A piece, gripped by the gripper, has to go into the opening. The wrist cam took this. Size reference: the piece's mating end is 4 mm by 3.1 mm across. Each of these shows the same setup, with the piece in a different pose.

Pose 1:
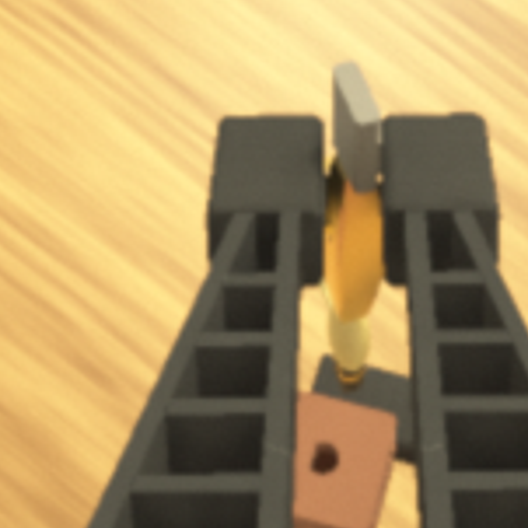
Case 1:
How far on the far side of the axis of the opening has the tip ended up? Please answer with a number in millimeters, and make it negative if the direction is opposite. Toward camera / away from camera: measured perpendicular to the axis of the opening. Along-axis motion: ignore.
1.2
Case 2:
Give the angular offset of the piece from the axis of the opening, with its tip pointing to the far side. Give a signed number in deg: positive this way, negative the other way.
-10
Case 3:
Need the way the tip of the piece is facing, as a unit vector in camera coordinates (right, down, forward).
[-0.02, 0.61, 0.79]

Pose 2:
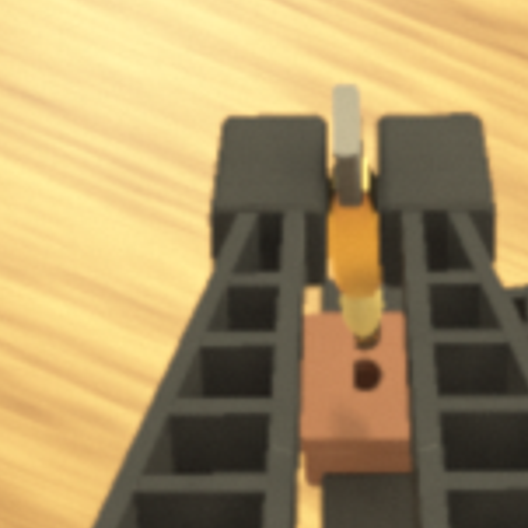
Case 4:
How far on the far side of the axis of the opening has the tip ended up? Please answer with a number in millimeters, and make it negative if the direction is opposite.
1.0
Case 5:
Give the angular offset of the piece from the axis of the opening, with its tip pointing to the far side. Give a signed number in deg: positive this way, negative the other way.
-1
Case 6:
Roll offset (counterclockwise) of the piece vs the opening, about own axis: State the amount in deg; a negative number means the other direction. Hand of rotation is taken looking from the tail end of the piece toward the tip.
0
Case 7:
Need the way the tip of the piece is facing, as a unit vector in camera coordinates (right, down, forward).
[0.04, 0.49, 0.87]

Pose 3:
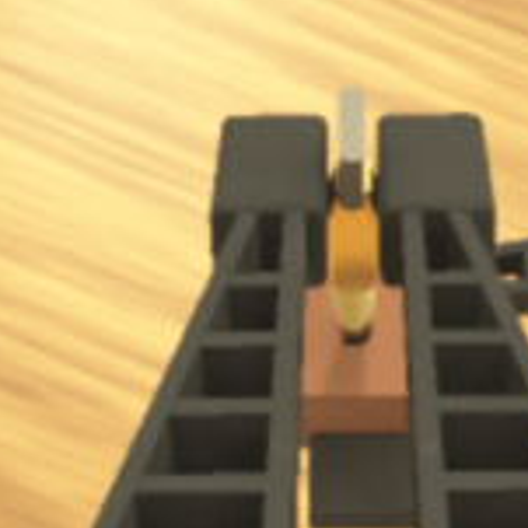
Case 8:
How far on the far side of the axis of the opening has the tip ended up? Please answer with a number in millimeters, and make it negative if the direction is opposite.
0.0
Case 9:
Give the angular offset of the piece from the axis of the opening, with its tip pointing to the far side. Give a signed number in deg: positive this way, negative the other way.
0
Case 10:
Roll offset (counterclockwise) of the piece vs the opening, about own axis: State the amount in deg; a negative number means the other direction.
0
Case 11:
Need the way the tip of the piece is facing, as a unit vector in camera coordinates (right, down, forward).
[0.00, 0.47, 0.89]
